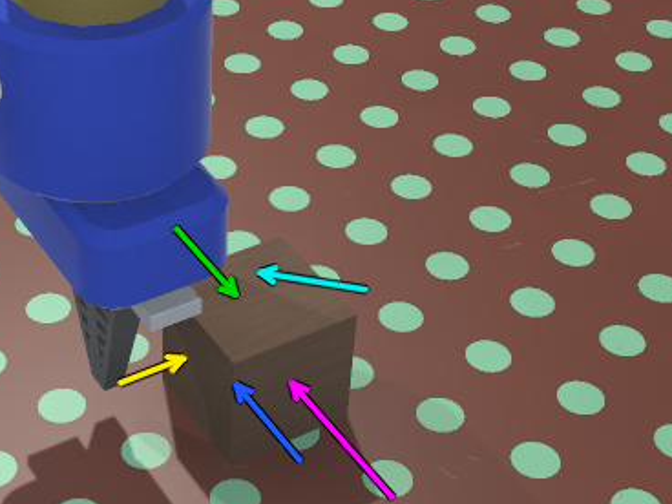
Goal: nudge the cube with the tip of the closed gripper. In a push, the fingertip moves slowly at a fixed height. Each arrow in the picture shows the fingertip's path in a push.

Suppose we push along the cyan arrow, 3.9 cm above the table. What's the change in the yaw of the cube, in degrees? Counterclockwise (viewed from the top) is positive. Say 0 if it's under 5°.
25
